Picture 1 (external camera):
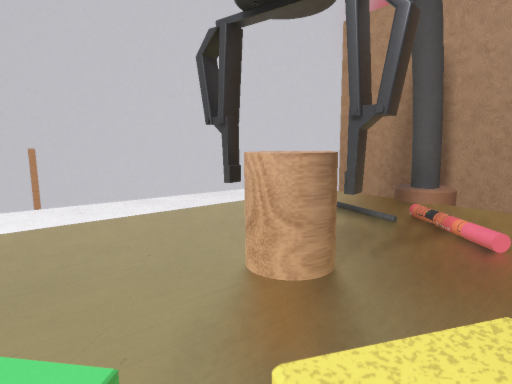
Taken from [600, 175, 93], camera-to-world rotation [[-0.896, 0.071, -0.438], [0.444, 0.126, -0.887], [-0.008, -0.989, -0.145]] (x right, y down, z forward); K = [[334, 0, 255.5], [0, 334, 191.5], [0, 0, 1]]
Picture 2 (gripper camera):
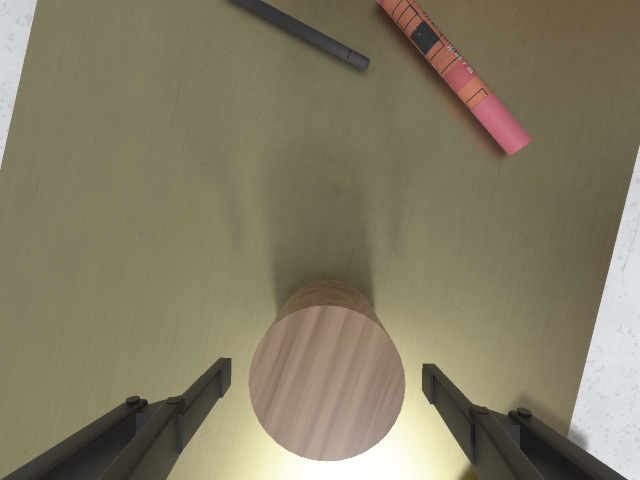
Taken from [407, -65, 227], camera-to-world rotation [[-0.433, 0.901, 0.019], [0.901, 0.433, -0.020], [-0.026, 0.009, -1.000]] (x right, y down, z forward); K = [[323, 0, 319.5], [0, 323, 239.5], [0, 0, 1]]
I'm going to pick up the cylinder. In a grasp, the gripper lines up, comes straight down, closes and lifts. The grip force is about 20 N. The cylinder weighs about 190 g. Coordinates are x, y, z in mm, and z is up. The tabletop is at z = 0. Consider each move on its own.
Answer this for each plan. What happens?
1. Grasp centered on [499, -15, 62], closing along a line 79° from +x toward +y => A finger hits the cylinder on the way in.
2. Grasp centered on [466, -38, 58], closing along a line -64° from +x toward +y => It's held firmly, and lifts cleanly.
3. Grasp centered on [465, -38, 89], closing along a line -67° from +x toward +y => The fingers miss it, and close on air.
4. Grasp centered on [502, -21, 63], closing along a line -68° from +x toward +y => It slips out as the fingers close.
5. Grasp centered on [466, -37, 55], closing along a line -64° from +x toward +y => It's held firmly, and lifts cleanly.
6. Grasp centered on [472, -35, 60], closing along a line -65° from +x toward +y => It's held firmly, and lifts cleanly.
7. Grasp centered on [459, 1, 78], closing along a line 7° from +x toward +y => It slips out as the fingers close.
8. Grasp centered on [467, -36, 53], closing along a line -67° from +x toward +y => It's held firmly, and lifts cleanly.
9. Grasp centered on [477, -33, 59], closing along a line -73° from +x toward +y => It's held firmly, and lifts cleanly.
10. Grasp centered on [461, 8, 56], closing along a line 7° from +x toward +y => The fingers miss it, and close on air.
